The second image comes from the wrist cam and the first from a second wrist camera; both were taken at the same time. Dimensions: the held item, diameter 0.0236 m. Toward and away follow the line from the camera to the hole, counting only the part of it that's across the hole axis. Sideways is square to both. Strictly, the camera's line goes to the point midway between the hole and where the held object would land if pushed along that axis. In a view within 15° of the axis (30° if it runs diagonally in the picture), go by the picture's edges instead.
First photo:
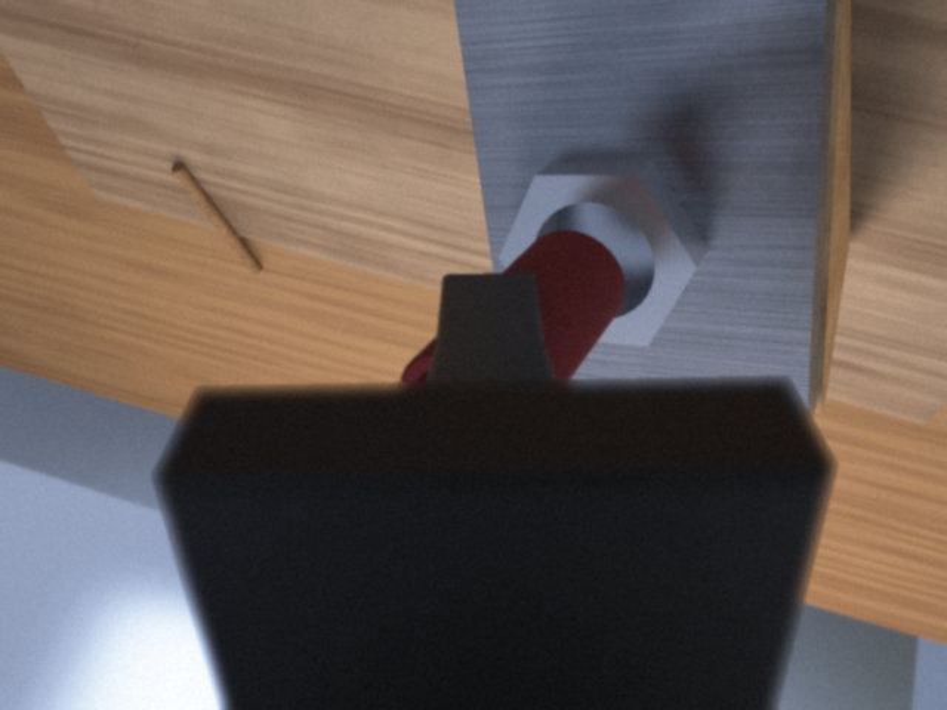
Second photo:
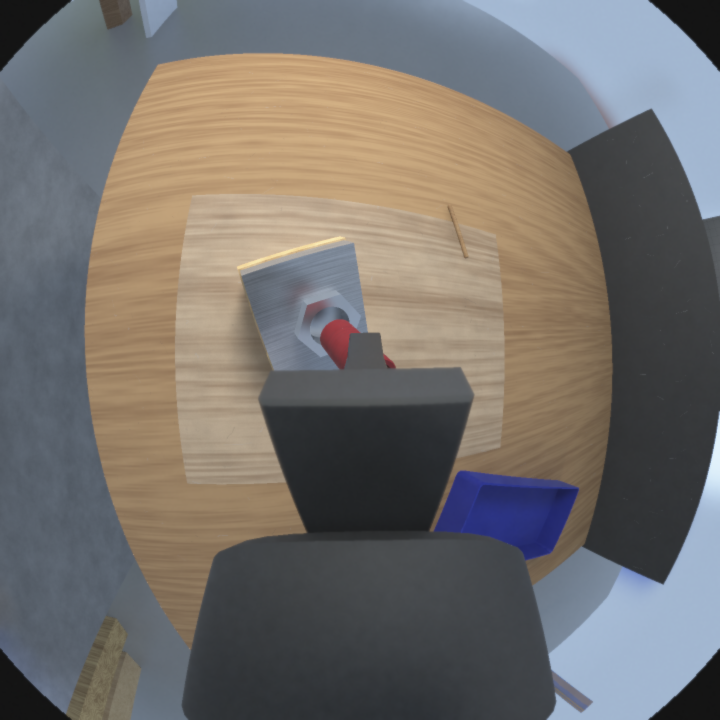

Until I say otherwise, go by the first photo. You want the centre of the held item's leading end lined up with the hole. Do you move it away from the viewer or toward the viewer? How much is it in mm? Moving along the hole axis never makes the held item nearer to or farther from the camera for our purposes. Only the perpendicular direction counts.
1.3 mm away

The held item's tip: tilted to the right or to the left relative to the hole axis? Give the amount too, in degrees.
0°
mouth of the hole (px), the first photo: [592, 262]
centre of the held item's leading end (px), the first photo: [572, 281]
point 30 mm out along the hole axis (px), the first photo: [542, 322]
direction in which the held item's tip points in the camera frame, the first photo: [0.44, -0.48, 0.76]
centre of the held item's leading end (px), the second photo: [337, 336]
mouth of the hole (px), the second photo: [330, 326]
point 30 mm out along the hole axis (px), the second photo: [347, 345]
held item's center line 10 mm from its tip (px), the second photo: [343, 342]
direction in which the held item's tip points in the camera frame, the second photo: [-0.43, -0.46, 0.77]
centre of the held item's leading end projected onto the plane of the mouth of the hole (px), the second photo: [330, 328]
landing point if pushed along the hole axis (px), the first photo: [593, 257]
